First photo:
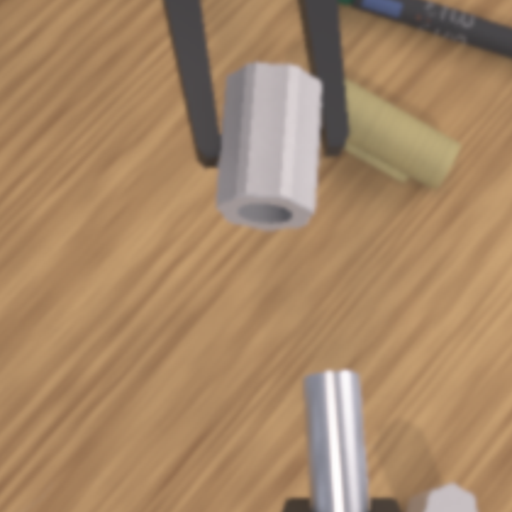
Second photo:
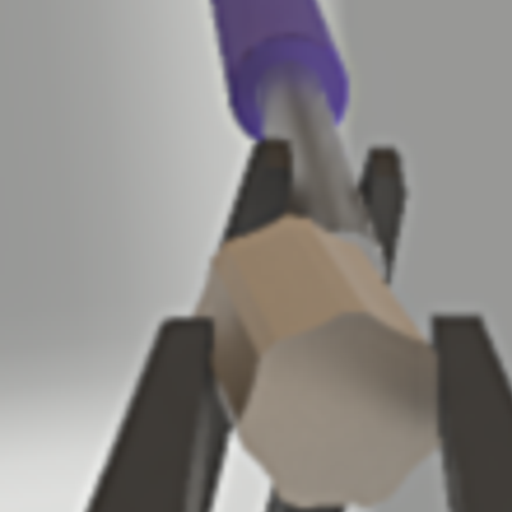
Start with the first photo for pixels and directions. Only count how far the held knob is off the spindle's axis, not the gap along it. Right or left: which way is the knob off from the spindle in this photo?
It's off to the left.

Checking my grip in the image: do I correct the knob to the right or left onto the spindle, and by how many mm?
Right, 8.0 mm

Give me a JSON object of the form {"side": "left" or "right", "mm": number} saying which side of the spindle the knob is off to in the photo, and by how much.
{"side": "left", "mm": 8.0}

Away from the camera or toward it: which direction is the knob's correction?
Toward the camera.

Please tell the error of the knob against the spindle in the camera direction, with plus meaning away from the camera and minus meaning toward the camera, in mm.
+6.5 mm

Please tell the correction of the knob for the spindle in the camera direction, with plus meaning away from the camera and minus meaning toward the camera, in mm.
-6.5 mm

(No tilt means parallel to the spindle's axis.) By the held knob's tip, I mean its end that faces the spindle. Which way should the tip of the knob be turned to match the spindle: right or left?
Right

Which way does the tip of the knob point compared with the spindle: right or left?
Left
